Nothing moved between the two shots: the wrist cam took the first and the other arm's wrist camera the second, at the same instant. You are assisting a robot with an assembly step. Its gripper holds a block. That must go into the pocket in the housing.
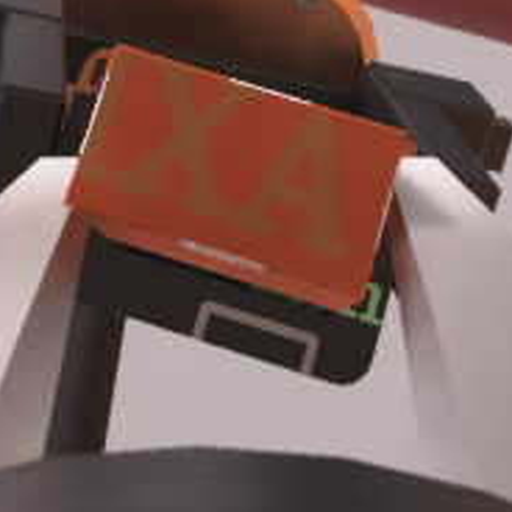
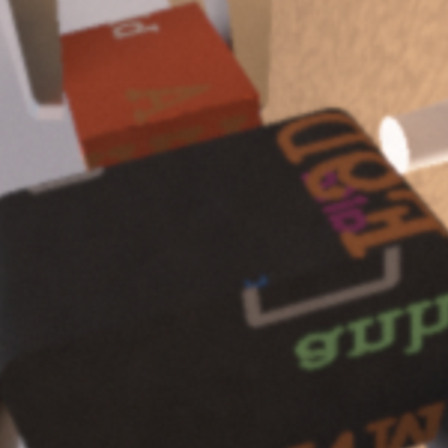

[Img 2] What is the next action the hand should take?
Move the block 1 mm left. Then slide it straight in.

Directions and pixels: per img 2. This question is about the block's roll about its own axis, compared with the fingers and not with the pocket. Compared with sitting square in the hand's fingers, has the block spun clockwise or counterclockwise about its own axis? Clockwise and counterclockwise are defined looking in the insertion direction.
Clockwise

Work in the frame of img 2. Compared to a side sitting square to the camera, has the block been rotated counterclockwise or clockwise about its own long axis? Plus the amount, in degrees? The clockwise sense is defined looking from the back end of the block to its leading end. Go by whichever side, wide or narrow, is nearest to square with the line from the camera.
11° counterclockwise
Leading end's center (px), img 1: [242, 210]
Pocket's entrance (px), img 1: [240, 219]
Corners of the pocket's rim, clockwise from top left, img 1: [154, 125], [364, 191], [329, 316], [114, 247]
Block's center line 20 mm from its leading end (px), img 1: [240, 193]
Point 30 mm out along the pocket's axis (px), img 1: [236, 198]
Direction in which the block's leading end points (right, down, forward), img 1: [0.00, 0.30, 0.95]
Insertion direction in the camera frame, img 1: [0.00, 0.30, 0.95]
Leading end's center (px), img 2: [178, 159]
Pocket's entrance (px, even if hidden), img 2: [209, 245]
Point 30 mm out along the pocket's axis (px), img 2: [166, 148]
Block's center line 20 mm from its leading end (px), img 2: [155, 107]
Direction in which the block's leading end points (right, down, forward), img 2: [0.25, 0.60, -0.76]
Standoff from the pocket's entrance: 24 mm
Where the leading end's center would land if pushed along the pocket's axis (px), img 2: [214, 240]
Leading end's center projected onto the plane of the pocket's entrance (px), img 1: [245, 226]
